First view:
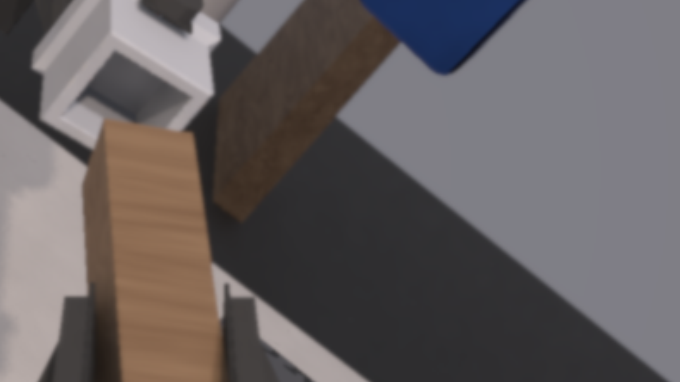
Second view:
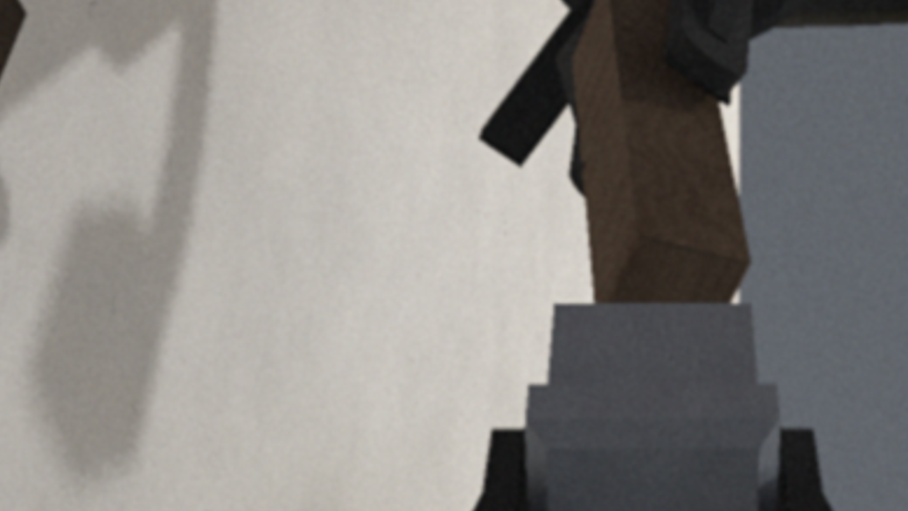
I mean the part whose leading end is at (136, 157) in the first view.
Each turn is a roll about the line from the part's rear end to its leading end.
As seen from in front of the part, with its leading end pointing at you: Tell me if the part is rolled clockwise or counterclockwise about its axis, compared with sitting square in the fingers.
counterclockwise
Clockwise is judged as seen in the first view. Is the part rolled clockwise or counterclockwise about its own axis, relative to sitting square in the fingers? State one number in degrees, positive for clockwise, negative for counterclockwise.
16
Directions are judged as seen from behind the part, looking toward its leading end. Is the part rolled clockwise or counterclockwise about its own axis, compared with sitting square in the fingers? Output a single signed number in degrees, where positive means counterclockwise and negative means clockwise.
-16
